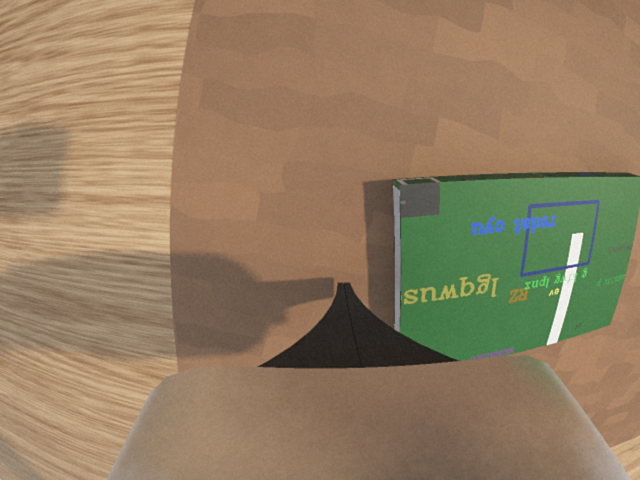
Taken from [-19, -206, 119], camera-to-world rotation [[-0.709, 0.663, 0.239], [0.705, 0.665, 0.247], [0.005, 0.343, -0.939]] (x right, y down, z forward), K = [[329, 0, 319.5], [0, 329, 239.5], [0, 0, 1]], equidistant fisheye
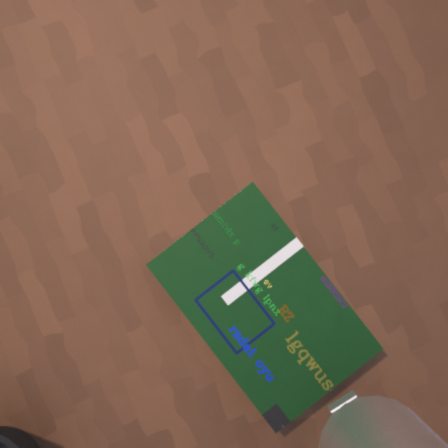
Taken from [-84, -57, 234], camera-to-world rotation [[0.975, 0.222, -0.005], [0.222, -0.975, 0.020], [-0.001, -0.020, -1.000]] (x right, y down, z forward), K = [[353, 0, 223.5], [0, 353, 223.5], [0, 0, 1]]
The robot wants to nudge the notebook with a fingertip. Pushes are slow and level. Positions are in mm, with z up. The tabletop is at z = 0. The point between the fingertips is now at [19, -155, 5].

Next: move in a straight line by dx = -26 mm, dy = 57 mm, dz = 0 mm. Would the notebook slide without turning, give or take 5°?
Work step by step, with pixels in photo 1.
The push goes from [343, 291] to [468, 330].
In photo 1, it goes mostly right.
The center of mass is at [535, 269].
The push's line passes below the center of mass.
Pushing right, below the center of mass, turns it counterclockwise.
Answer: No.

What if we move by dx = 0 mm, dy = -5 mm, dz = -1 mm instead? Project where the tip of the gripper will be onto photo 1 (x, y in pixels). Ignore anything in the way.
[334, 282]
